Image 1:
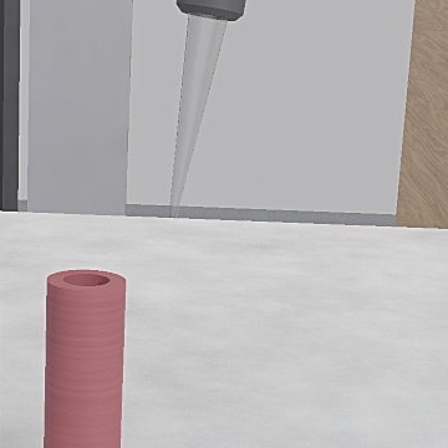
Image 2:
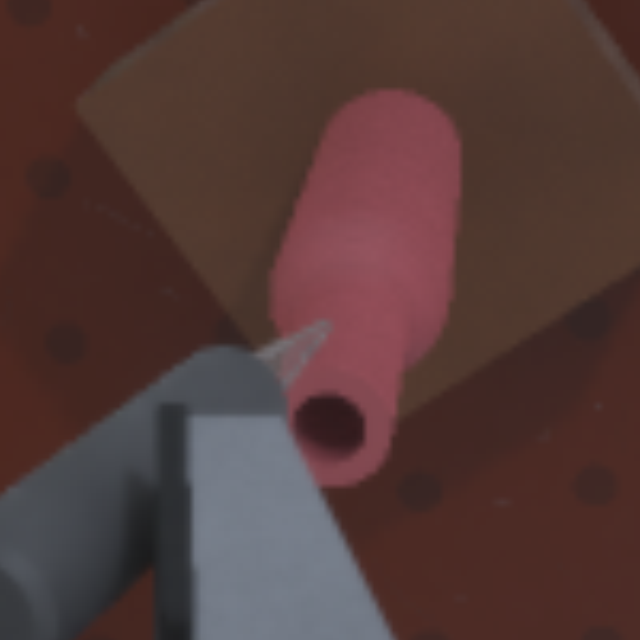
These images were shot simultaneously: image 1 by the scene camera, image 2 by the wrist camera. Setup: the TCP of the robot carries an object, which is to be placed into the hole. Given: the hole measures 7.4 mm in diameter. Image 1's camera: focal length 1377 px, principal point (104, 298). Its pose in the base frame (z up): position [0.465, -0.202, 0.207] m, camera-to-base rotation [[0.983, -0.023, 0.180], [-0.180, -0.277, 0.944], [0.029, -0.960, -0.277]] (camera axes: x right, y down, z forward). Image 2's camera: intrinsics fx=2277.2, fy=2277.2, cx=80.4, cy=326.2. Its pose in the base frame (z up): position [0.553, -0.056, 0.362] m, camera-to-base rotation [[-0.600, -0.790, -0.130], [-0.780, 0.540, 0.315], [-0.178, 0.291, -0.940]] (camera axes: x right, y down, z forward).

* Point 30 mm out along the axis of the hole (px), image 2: (302, 544)
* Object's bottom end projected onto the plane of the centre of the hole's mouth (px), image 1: (169, 293)

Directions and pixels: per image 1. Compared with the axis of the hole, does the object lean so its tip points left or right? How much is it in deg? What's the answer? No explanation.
8° left

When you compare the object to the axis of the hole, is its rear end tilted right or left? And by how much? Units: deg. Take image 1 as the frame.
8° right
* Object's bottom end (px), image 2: (326, 324)

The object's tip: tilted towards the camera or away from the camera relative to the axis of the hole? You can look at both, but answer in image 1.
Towards

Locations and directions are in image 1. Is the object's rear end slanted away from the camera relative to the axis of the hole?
Yes
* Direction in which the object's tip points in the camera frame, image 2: [0.35, -0.21, 0.91]

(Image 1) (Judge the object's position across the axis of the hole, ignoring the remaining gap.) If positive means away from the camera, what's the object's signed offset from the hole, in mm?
-6 mm

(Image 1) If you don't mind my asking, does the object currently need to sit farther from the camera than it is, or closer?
farther
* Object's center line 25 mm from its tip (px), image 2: (248, 390)
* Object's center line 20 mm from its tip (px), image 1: (196, 83)
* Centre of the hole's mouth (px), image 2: (328, 428)
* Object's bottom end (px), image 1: (172, 217)
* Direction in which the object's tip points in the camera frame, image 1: [-0.17, 0.98, 0.14]
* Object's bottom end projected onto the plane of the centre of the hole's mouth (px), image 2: (336, 289)
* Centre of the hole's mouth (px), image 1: (86, 279)
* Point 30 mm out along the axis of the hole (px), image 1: (91, 86)

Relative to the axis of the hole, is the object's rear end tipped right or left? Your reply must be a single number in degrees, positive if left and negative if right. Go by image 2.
11

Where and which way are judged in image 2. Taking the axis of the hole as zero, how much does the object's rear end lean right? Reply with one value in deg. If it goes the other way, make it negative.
-11

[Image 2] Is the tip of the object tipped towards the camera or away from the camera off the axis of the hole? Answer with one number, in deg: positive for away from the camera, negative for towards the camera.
2

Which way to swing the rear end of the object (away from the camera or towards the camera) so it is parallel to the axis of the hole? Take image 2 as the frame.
Away
